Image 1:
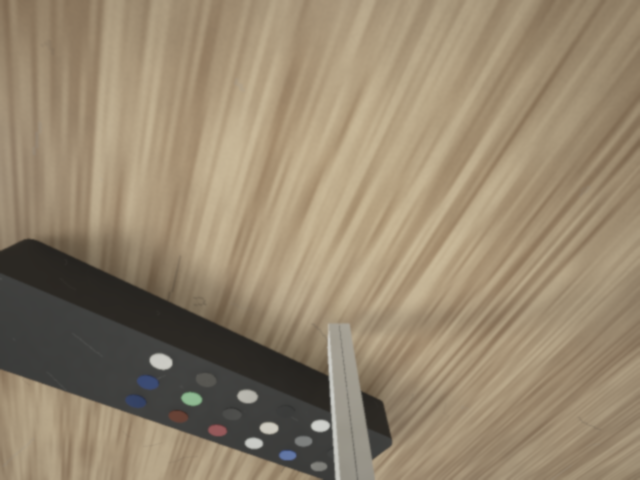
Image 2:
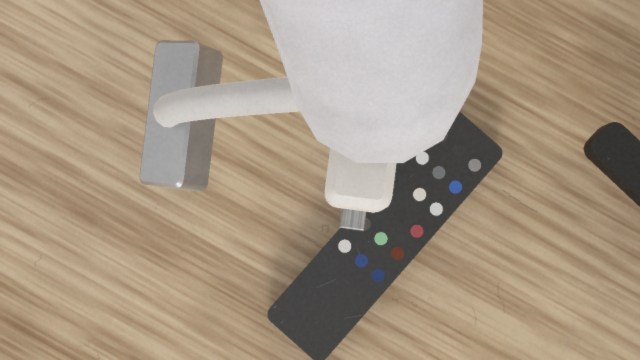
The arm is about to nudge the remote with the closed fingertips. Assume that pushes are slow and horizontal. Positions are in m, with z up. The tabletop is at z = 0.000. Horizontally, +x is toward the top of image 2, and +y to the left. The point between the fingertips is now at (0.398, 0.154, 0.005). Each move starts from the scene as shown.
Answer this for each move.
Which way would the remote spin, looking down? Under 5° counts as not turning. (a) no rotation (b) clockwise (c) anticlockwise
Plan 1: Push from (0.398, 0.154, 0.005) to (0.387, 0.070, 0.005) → b
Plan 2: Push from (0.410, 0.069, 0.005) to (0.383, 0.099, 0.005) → a
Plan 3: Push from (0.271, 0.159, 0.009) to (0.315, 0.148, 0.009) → b
